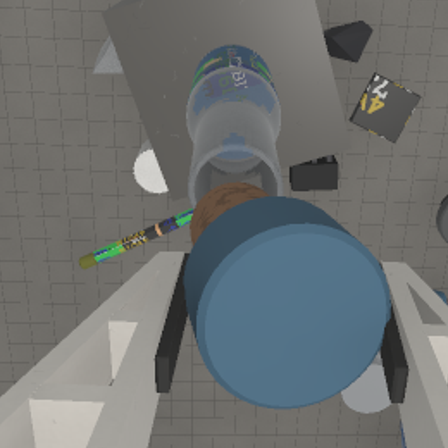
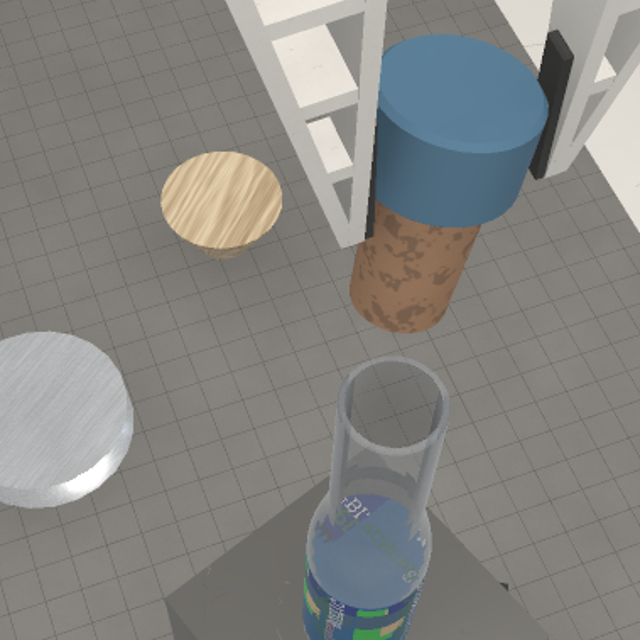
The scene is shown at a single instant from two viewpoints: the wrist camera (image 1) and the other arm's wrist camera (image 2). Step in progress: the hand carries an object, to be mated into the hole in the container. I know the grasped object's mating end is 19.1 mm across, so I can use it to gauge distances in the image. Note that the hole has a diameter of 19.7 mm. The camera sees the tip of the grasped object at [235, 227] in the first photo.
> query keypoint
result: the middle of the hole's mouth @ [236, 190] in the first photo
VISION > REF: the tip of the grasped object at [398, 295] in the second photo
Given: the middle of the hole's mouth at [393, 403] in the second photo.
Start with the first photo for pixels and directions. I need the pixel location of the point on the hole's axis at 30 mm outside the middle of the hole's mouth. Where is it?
[237, 240]

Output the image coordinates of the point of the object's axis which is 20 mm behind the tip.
[257, 260]

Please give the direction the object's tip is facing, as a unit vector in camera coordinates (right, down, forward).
[-0.24, -0.32, 0.92]

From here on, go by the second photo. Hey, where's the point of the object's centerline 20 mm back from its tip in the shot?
[423, 213]

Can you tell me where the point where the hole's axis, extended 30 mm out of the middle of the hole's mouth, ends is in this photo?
[408, 322]

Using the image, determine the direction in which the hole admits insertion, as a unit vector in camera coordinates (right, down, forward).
[0.00, 0.47, 0.88]

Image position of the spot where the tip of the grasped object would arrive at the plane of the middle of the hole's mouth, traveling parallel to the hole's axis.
[383, 387]

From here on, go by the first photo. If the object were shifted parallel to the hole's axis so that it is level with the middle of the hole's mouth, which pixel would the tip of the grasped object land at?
[234, 173]

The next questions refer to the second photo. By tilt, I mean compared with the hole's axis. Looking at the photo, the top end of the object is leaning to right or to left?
right

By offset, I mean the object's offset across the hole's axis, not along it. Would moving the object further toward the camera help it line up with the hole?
Yes

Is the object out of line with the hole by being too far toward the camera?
No

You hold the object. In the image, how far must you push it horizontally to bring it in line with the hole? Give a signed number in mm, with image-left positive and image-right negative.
-2.5 mm

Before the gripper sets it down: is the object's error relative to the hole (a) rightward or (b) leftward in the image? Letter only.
b

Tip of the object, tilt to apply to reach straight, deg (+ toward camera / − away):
-10°

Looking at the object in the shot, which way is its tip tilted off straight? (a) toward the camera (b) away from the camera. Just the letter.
a
